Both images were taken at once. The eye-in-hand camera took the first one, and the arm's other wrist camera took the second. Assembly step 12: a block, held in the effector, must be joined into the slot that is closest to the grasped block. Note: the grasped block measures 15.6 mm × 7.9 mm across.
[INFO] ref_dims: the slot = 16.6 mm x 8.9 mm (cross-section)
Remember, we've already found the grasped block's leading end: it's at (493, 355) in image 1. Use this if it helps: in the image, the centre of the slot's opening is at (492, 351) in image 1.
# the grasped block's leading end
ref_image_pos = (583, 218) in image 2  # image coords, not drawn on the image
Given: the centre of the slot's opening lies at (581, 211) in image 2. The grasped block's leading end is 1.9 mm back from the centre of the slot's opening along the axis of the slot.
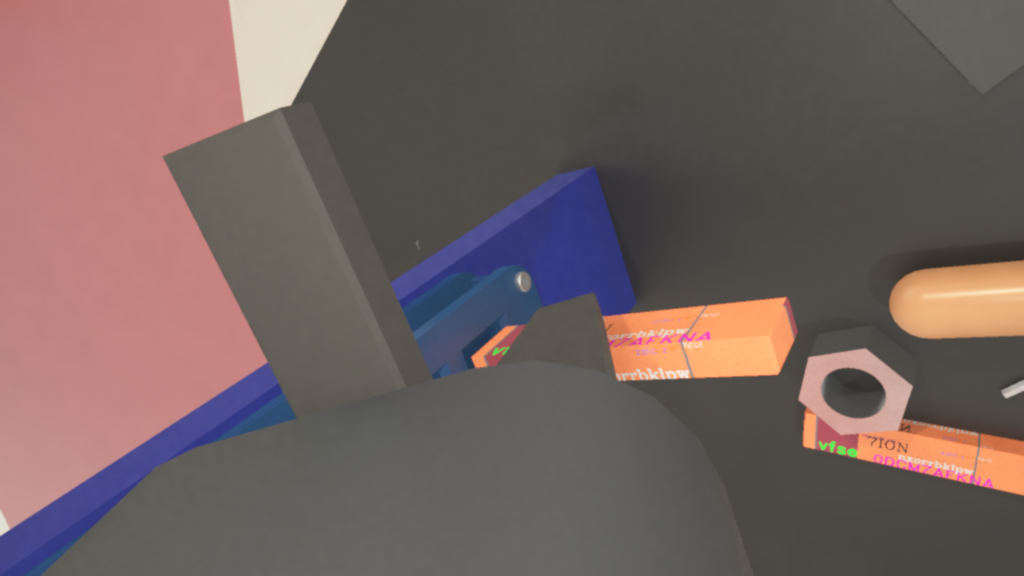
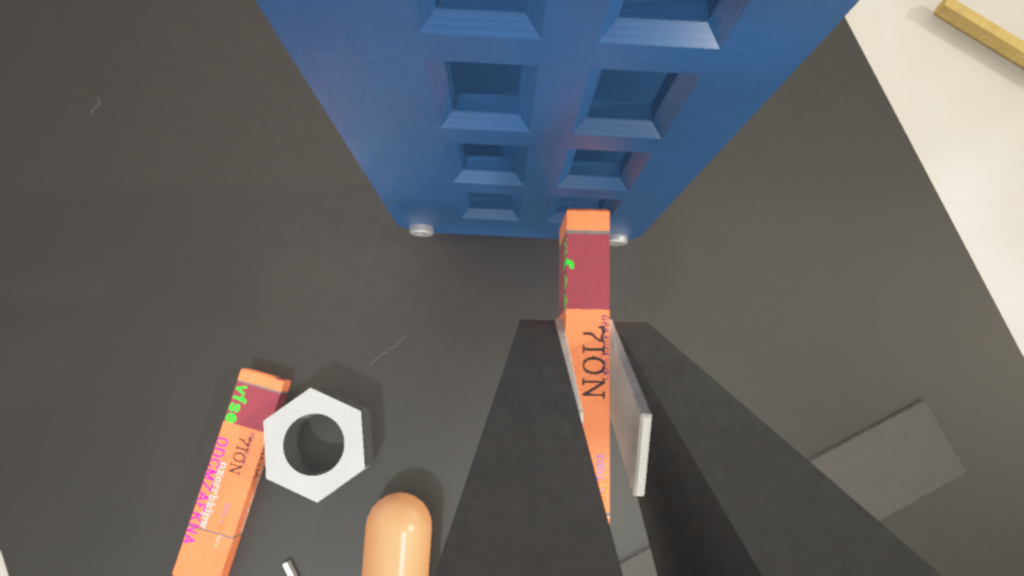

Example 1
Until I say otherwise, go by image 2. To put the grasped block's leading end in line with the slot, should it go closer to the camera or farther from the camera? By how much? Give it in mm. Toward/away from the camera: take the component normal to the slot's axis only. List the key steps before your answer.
Image 2: tip at (583, 218), slot at (581, 211)
Image 1: tip at (493, 355), slot at (492, 351)
Let g be the gap along the axis, d the offset away from image 2's camera, and s the offset to the right in image 2
s ≈ 0.4 mm
In image 2 it looks 1.3 mm out along the axis: 0.97 g + 0.25 d = 1.3
In image 1 it looks 0.9 mm across the axis (down is positive): -0.56 d - 0.83 s = 0.9
Solving: g = 1.9 mm, d = -2.2 mm
So: 2.2 mm farther

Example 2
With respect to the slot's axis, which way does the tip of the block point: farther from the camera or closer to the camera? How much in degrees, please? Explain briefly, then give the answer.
If it were straight, the block would be seen about 76° from end-on
It's seen about 76° from end-on
Its back end leans 76 - 76 = 0°
So: 0°

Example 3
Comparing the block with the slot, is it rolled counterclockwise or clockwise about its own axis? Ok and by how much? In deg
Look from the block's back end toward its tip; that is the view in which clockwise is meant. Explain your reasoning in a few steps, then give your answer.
Across its tip, its midline runs from (565, 218) to (601, 218)
Matched to the slot, that would run from (565, 218) to (601, 218)
So it's rolled about 0°
So: 0°

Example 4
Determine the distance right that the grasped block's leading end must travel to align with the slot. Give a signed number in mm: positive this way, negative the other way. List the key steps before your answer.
Tip at (583, 218), slot at (581, 211)
Gap along the axis ≈ 1.9 mm
Pushed straight in, it lands at (583, 209)
Its miss has a component of 1.9 px right
Scale that way ≈ 5.08 px/mm
Offset = 1.9 / 5.08 = 0.4 mm
So: -0.4

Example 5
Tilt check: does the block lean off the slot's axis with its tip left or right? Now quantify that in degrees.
1° left
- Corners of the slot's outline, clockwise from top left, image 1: (467, 352), (504, 321), (515, 351), (480, 384)
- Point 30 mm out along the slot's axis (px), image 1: (594, 347)
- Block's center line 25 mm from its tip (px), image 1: (577, 349)
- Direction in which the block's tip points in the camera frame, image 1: [-0.78, 0.11, 0.62]
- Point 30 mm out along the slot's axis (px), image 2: (576, 362)
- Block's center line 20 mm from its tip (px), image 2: (582, 320)
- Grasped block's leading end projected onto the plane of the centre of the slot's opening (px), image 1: (487, 355)

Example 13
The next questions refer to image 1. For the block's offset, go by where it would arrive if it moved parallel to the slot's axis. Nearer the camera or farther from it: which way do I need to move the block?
Farther from it.

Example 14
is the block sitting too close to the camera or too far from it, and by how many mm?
too close to the camera, 2.0 mm

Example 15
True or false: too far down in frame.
True

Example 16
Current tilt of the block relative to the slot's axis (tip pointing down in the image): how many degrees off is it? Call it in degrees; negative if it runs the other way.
1
